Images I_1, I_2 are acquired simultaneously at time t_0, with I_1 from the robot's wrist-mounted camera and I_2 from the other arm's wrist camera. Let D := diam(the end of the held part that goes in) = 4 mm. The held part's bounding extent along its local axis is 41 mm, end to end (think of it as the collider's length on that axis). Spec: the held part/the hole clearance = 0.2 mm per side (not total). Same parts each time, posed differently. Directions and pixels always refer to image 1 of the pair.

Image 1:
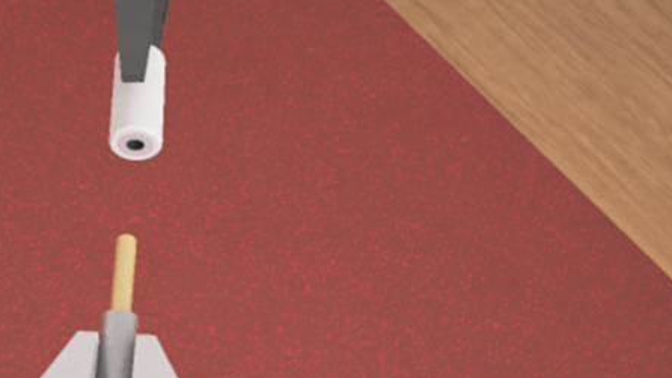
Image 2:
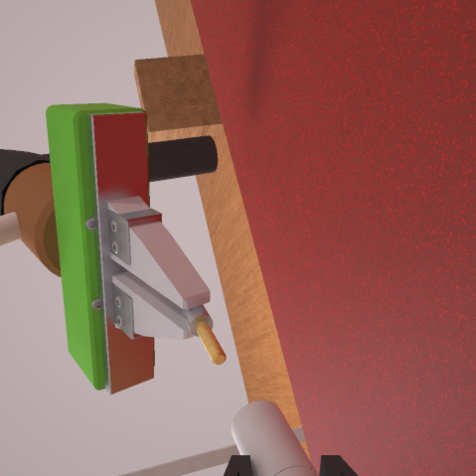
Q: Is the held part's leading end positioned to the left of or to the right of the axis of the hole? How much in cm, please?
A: Left, 0.06 cm
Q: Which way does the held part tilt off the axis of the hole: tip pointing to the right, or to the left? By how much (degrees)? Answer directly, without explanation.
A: Right, 1°
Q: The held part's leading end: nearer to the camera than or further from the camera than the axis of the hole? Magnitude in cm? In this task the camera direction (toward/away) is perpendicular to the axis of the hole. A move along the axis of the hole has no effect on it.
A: Nearer, 0.17 cm
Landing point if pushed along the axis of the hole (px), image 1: [132, 140]
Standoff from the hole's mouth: 2.44 cm

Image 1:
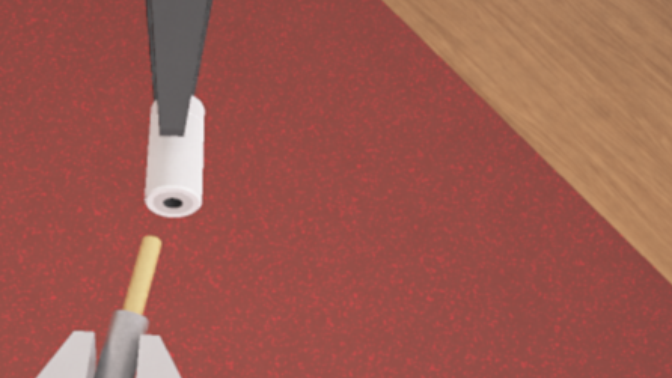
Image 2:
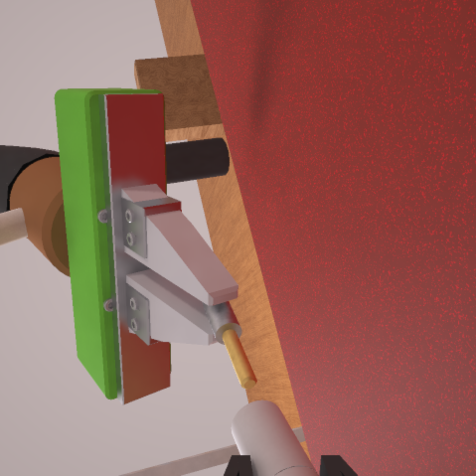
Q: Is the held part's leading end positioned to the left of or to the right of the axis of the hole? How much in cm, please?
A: Left, 0.37 cm
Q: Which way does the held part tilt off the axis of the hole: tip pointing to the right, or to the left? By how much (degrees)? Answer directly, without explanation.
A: Right, 11°
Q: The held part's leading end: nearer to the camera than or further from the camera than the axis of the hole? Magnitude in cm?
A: Further, 0.11 cm
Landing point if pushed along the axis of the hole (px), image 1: [154, 205]
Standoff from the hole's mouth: 0.81 cm

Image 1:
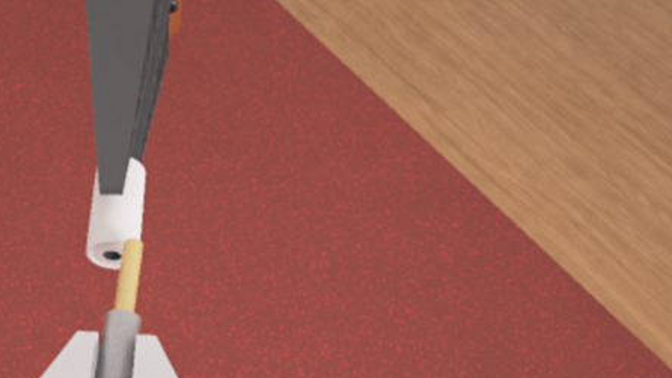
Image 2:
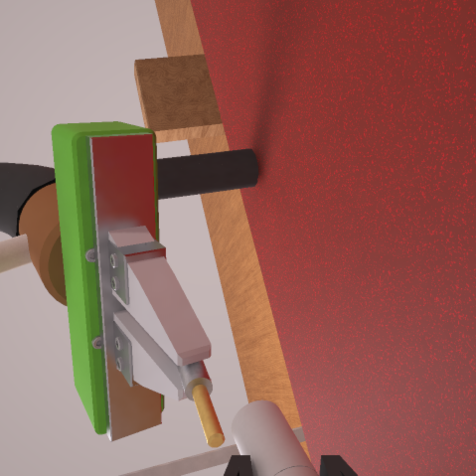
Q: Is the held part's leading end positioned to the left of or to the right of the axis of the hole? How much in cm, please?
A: Right, 0.43 cm
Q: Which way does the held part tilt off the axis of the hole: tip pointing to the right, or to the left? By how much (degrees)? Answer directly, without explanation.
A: Right, 3°
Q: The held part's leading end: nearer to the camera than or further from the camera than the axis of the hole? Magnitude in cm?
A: Nearer, 0.89 cm
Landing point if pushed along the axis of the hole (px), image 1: [134, 235]
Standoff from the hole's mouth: 0.17 cm
